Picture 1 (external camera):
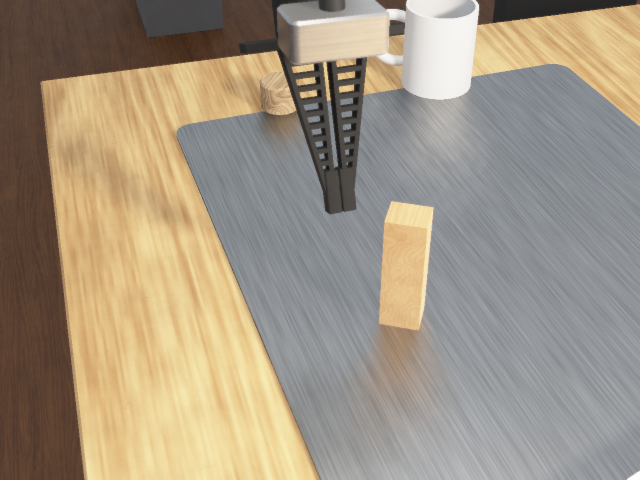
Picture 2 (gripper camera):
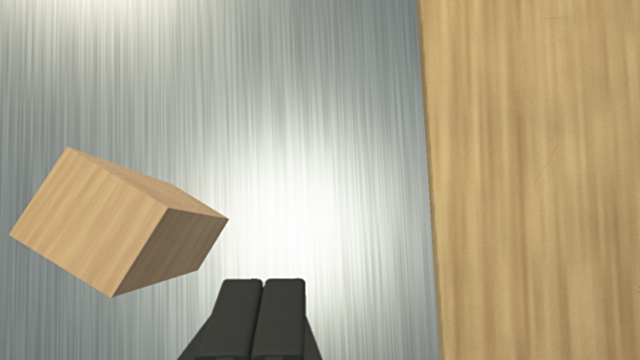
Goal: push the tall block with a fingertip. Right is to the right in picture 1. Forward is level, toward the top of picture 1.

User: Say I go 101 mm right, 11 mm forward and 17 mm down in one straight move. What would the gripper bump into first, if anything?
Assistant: The tall block
